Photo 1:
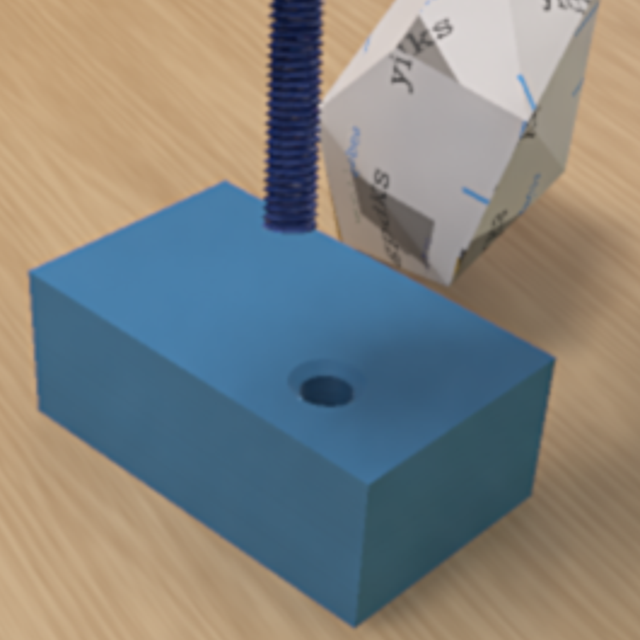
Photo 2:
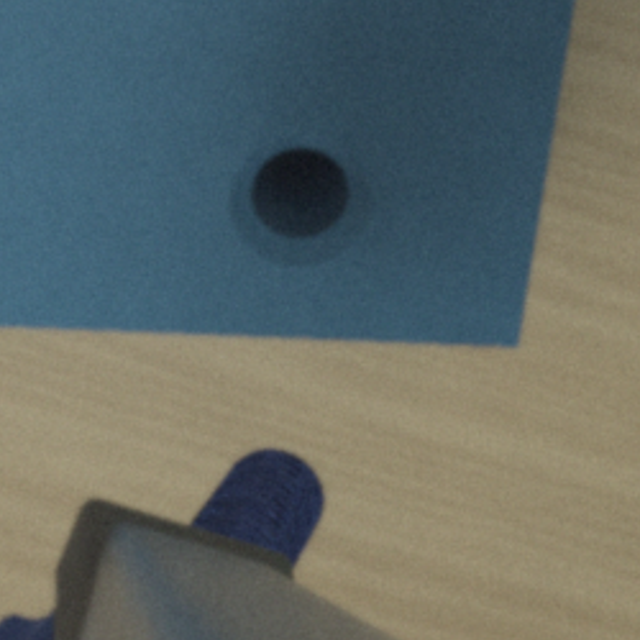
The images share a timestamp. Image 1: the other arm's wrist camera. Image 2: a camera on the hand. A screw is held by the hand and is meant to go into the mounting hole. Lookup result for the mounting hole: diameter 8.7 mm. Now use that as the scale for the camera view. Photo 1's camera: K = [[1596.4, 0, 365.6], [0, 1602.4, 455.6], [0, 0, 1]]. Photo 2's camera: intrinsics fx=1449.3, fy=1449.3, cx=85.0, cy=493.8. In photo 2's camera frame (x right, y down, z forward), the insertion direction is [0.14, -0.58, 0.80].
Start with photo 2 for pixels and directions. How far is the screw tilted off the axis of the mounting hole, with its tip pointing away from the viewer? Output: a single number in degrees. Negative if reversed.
13
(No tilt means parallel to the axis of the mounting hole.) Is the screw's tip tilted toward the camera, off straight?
No.
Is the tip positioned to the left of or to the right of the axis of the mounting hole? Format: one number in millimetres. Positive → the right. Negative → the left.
-0.8
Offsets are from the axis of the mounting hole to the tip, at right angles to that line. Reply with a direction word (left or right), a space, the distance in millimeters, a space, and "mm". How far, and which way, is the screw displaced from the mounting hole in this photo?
left 0.8 mm
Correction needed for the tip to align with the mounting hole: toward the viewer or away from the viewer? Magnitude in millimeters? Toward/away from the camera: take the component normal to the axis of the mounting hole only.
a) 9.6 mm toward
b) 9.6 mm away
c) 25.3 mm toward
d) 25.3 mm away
a
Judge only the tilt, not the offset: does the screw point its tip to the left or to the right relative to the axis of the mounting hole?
right
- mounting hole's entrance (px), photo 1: (327, 382)
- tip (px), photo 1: (289, 227)
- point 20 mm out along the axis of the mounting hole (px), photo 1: (335, 273)
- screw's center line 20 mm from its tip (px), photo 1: (294, 82)
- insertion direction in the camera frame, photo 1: [-0.07, 0.78, 0.63]
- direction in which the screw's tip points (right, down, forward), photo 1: [-0.05, 0.93, 0.36]
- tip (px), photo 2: (274, 495)
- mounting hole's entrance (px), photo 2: (299, 202)
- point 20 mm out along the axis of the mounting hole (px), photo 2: (294, 311)
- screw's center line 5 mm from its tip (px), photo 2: (258, 520)
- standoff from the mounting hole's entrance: 31.3 mm
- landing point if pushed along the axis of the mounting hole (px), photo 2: (285, 298)
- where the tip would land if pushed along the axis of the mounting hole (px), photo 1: (281, 405)
